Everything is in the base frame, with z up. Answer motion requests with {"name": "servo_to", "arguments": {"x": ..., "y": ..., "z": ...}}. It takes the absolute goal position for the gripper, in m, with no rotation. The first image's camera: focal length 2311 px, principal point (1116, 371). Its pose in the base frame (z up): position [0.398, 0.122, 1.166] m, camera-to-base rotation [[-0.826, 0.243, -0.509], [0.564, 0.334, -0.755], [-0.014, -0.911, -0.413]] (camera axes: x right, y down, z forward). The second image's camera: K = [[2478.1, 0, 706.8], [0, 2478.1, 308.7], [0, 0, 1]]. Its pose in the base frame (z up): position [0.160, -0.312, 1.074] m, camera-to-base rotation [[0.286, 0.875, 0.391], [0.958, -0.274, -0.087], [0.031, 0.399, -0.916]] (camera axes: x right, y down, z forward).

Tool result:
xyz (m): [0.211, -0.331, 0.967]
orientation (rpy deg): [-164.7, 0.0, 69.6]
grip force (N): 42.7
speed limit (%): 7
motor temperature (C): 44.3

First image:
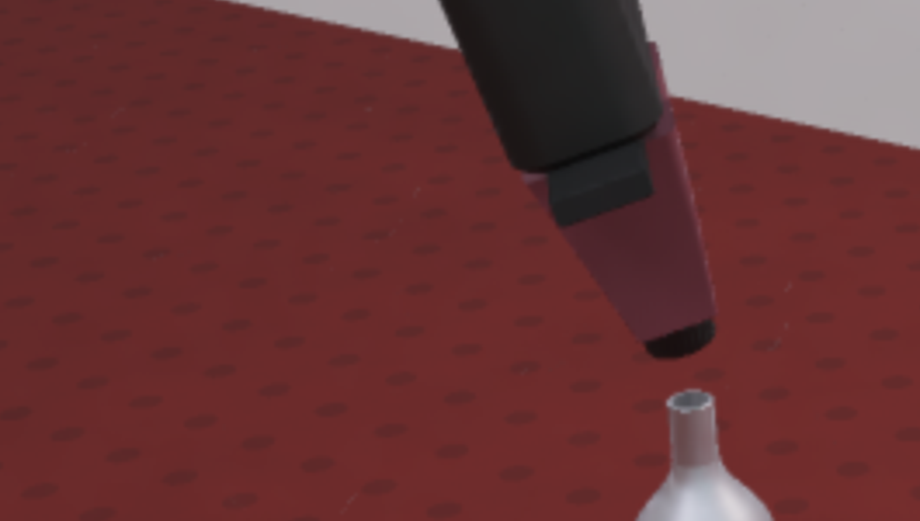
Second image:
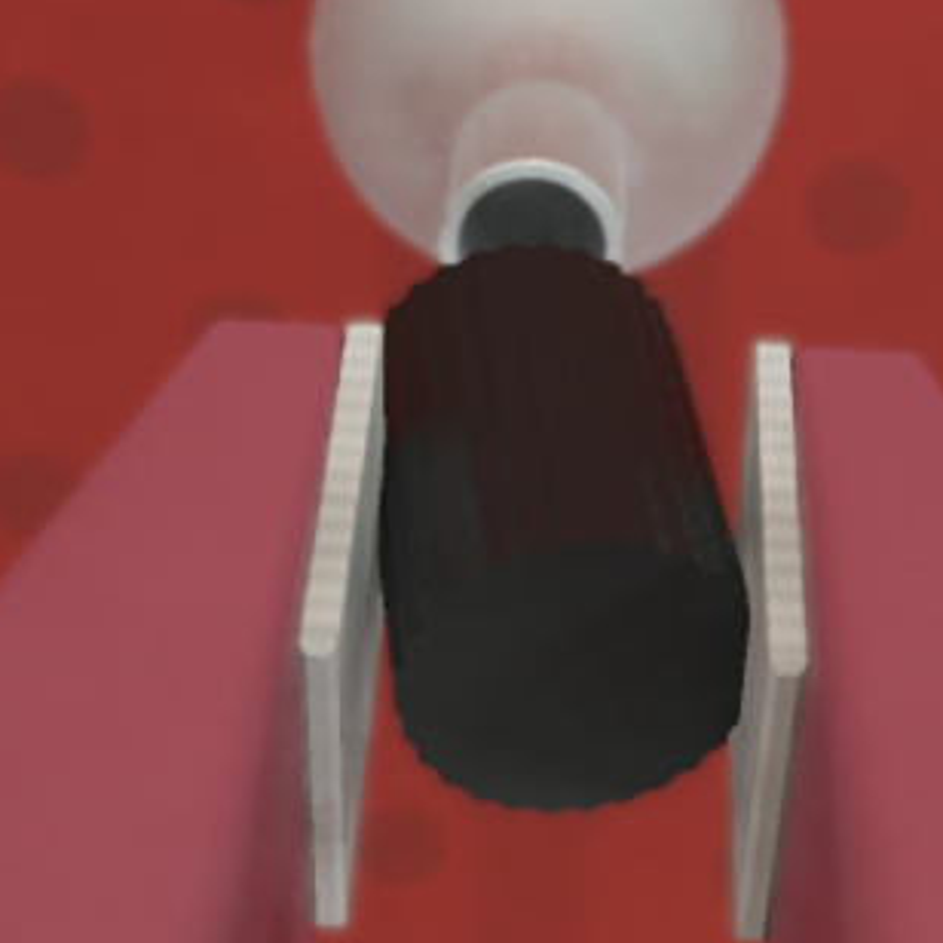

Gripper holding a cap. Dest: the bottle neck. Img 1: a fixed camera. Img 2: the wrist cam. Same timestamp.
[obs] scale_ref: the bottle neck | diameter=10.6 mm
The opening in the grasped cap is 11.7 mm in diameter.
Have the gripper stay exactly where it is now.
{"name": "servo_to", "arguments": {"x": 0.211, "y": -0.331, "z": 0.967}}
